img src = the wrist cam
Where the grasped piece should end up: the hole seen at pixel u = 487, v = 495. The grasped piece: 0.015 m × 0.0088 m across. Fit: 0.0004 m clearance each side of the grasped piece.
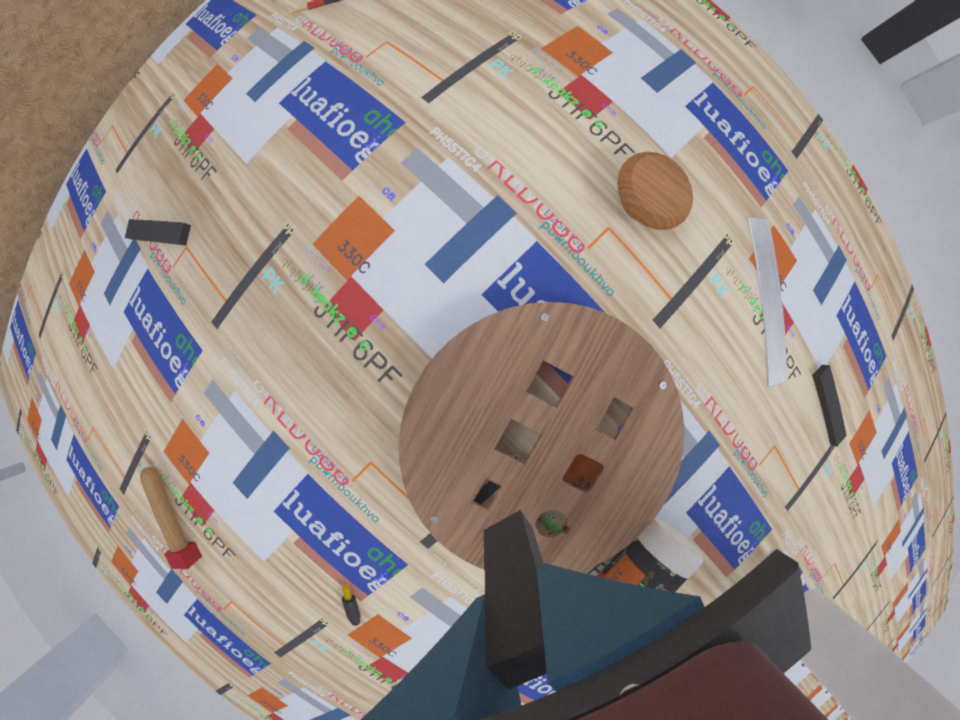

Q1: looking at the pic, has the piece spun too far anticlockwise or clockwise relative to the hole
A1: clockwise
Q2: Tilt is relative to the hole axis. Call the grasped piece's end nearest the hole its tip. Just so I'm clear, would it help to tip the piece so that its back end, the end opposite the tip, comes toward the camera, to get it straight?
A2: No
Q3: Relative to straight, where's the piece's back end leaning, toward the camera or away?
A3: It's leaning toward the camera.
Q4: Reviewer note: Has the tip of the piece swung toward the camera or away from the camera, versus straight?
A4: The tip has swung 5° away from the camera.
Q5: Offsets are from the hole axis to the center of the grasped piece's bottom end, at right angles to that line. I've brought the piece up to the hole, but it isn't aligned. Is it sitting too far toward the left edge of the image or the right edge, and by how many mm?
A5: The right edge, 7.6 mm
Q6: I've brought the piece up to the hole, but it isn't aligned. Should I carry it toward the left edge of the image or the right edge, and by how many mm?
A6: The left edge, 7.6 mm
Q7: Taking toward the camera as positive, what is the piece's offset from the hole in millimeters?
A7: 17.4 mm
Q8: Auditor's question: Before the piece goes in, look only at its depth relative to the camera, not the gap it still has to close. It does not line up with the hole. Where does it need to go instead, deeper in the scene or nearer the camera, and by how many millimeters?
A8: Deeper in the scene, 17.4 mm
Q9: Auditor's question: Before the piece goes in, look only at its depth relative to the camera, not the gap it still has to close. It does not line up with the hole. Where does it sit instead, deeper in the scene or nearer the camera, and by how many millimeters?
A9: Nearer the camera, 17.4 mm
